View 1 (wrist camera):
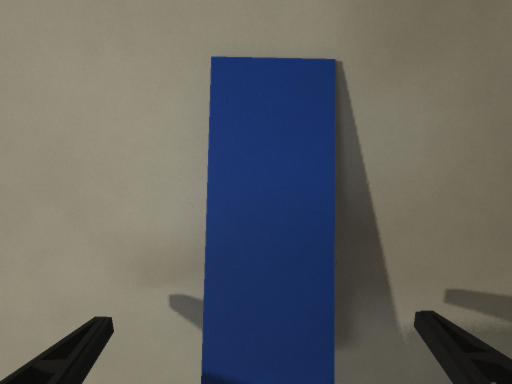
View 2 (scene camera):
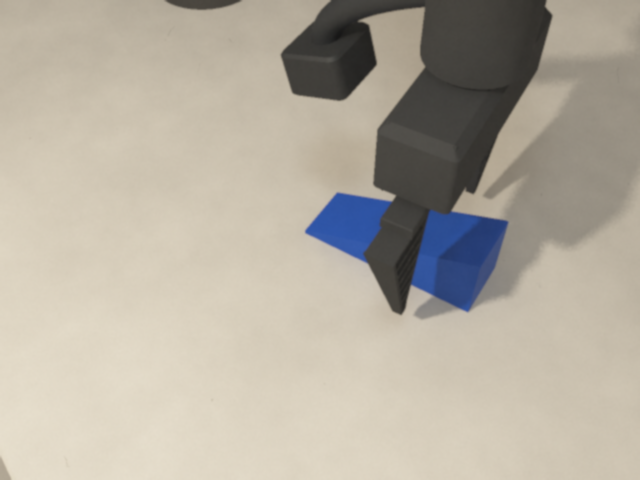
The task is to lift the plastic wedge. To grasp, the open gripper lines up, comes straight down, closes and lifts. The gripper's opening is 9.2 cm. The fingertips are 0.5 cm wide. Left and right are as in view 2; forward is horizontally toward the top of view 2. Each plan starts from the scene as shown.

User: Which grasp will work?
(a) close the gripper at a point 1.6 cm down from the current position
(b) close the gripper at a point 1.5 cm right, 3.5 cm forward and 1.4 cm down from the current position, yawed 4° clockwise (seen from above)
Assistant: (a)

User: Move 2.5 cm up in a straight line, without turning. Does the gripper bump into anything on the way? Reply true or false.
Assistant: false

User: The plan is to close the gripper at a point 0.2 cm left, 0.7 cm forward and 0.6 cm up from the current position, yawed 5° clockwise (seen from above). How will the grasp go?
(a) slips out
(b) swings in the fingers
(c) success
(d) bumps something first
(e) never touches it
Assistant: c
